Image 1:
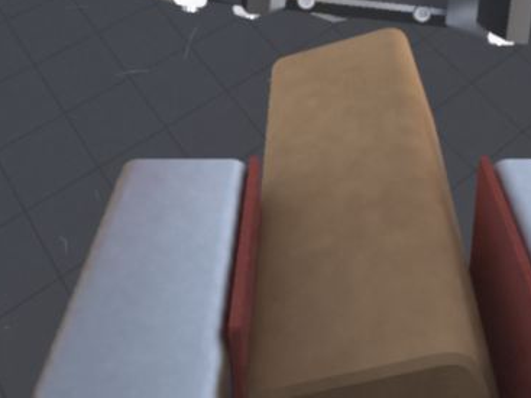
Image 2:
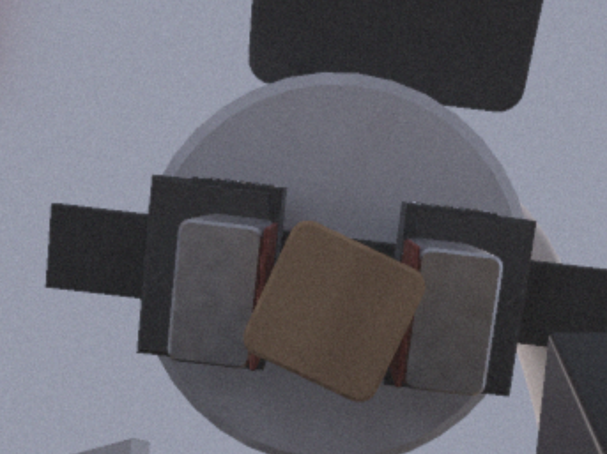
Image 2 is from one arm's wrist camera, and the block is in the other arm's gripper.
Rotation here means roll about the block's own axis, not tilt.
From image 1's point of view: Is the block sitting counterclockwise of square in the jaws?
Yes
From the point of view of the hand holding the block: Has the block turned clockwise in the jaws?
No
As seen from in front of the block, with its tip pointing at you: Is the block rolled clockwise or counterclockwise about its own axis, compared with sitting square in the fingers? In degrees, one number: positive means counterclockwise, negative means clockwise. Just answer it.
-19
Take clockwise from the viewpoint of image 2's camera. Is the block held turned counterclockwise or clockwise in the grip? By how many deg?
Clockwise, 19 deg
